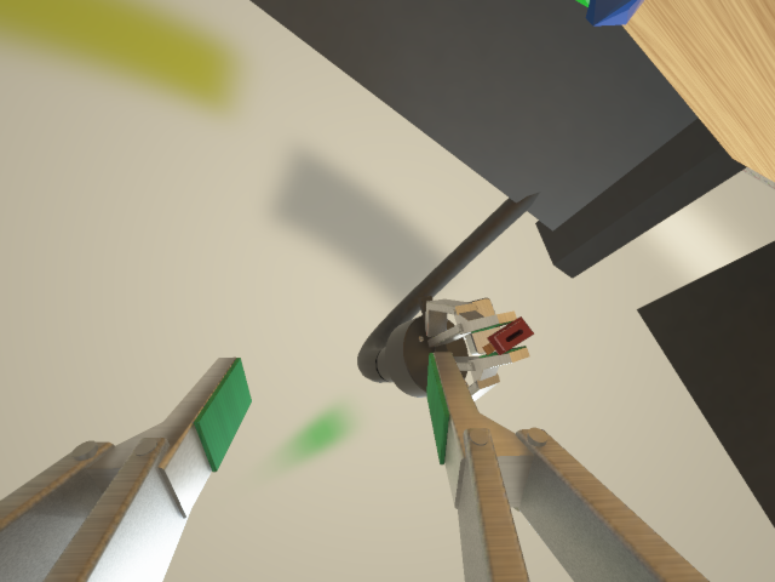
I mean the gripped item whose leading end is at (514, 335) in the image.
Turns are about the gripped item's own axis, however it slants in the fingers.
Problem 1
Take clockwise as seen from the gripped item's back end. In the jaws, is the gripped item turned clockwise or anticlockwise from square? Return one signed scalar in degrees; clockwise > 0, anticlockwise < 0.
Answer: +18

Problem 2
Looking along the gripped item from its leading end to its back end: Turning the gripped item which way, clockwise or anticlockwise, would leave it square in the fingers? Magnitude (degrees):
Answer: 18 degrees clockwise

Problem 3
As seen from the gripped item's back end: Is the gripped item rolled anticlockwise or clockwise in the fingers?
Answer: Clockwise

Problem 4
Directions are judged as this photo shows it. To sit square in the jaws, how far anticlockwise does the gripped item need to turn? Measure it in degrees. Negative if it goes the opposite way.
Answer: -18
